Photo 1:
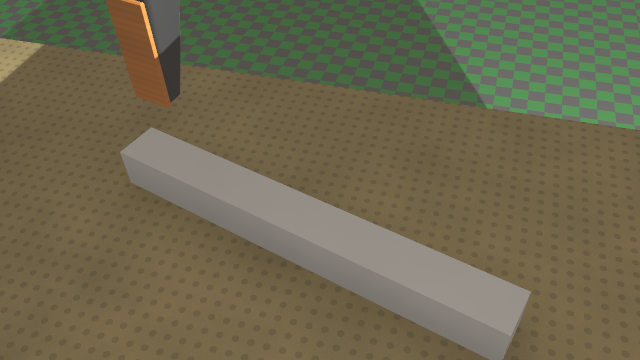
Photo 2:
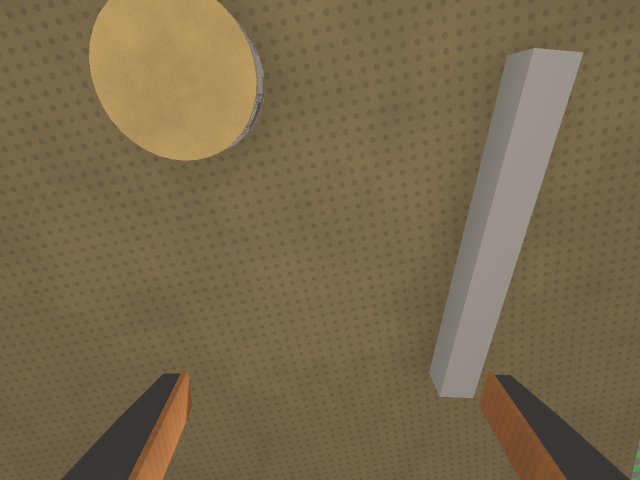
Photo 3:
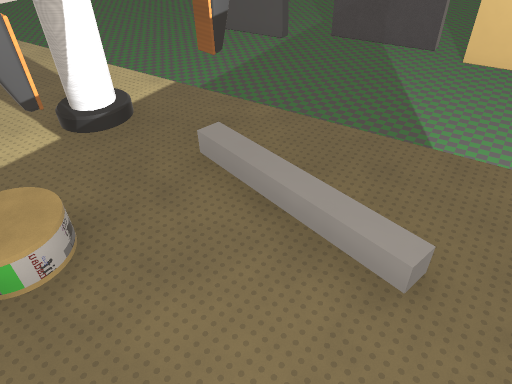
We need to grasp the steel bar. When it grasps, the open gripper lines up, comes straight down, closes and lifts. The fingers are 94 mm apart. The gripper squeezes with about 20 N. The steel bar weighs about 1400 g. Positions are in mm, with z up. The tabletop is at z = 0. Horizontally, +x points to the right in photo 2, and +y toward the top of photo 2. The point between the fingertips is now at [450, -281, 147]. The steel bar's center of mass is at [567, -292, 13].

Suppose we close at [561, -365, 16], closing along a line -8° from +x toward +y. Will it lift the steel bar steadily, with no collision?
No.
